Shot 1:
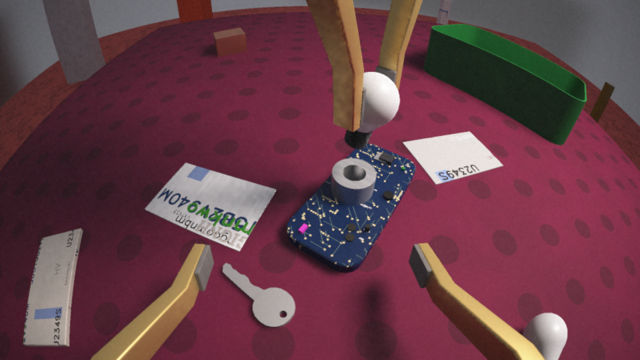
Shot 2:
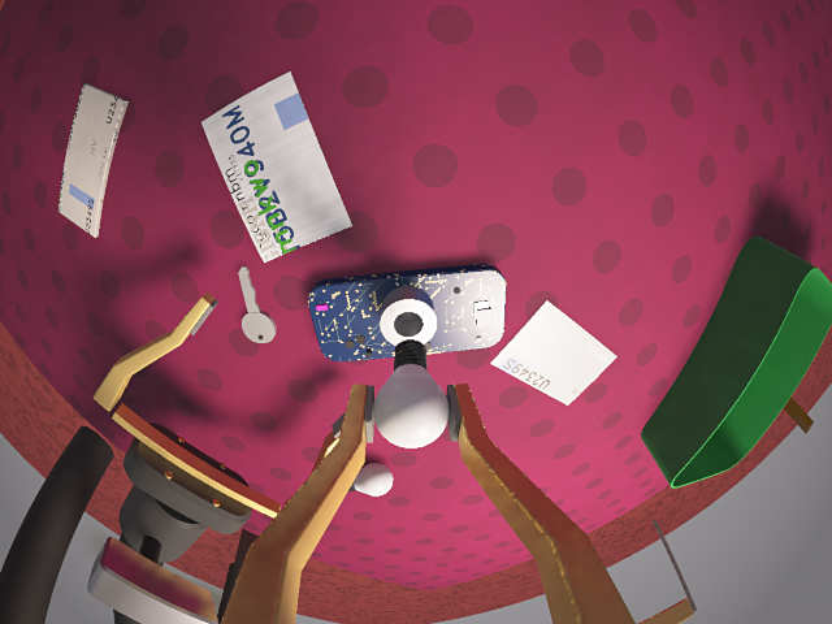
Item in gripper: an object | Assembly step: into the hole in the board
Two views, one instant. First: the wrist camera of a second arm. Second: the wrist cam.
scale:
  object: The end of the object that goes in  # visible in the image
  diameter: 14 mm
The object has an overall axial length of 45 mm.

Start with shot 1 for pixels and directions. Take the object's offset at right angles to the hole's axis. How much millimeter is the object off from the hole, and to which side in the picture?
1.9 mm to the left
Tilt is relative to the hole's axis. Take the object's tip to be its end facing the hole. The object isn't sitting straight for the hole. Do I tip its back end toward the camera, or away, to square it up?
Away
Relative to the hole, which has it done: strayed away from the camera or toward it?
away
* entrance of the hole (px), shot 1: [354, 172]
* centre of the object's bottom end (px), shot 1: [355, 140]
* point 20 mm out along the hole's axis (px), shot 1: [357, 147]
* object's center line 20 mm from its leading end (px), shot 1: [365, 115]
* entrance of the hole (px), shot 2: [408, 324]
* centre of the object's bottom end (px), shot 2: [410, 349]
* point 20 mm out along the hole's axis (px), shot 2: [410, 348]
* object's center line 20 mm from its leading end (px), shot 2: [410, 387]
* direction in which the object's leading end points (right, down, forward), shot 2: [-0.02, -0.65, 0.76]
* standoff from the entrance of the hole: 24.0 mm
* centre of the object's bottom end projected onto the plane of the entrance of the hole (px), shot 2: [408, 320]
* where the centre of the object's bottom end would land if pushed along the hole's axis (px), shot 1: [351, 171]
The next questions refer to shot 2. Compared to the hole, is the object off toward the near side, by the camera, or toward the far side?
Toward the near side, 2.2 mm.
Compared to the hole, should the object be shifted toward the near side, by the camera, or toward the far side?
Toward the far side, 2.2 mm.
